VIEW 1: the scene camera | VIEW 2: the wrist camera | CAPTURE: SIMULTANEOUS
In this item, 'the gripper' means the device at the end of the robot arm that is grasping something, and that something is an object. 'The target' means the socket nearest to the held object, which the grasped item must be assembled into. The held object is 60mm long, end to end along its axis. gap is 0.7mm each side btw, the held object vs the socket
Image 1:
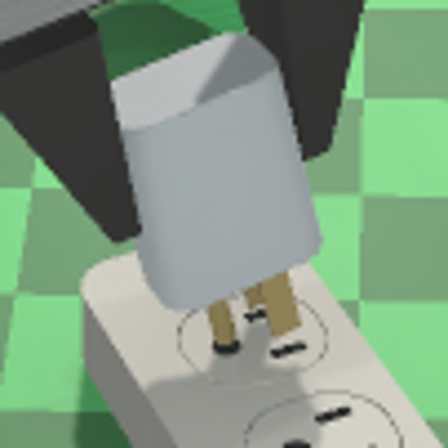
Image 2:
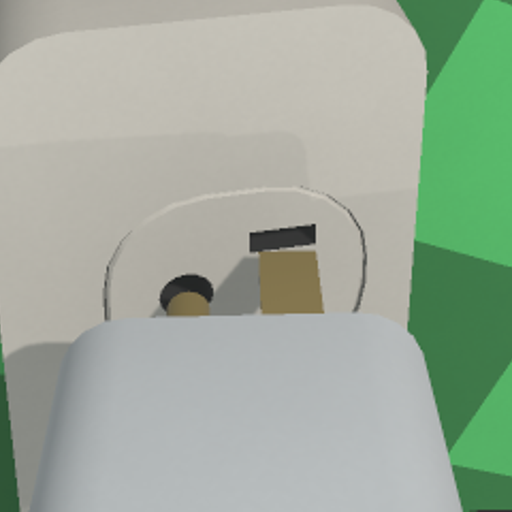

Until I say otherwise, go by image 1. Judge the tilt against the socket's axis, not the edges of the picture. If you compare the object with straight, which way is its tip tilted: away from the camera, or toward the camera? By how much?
Toward the camera, 4 degrees

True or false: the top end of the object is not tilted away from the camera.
False

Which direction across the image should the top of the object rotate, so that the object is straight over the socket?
Right

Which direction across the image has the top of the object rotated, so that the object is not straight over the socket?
Left
